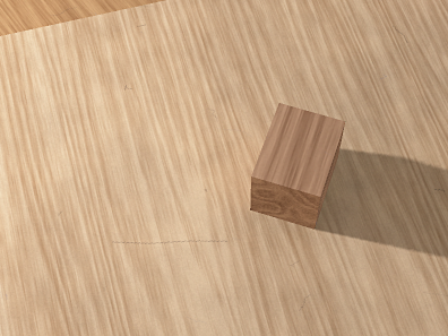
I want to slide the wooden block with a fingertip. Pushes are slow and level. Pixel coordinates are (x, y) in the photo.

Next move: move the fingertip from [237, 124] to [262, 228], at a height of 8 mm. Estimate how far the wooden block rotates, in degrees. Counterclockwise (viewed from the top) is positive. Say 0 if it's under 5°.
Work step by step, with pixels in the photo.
In the photo, it goes mostly down.
The center of mass is at [296, 166]. Projected to the push's height, it's at [295, 176].
The push's line passes left of the center of mass.
Pushing down, left of the center of mass, turns it counterclockwise.
Answer: 26
